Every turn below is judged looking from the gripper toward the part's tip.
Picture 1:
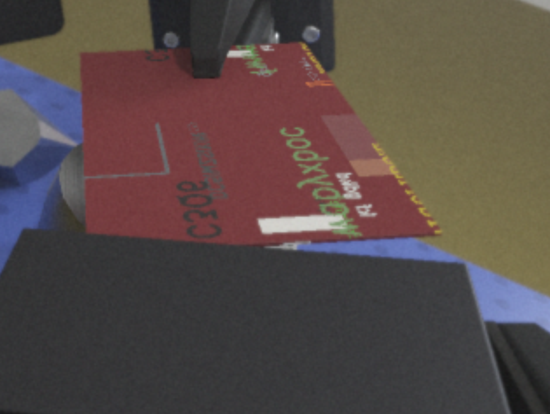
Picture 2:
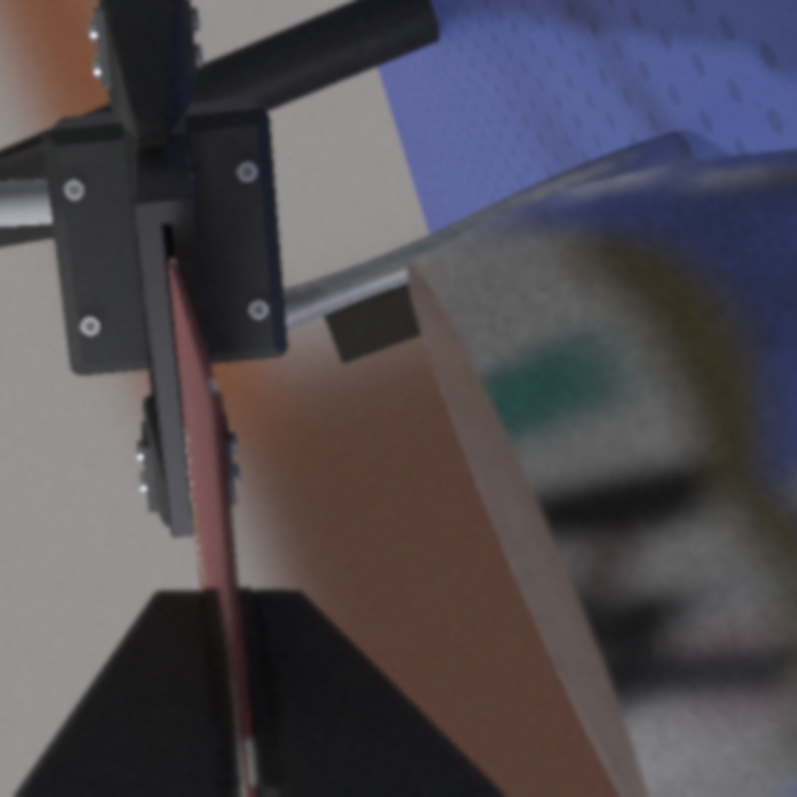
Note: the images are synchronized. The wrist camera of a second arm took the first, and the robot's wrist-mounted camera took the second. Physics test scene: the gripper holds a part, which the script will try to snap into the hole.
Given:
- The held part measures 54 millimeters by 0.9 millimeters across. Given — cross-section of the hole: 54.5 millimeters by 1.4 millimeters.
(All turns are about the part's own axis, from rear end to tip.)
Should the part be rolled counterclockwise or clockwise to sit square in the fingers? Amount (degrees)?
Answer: clockwise, 5 deg

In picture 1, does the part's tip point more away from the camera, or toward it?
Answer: toward

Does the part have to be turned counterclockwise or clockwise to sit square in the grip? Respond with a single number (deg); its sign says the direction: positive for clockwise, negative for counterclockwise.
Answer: 5
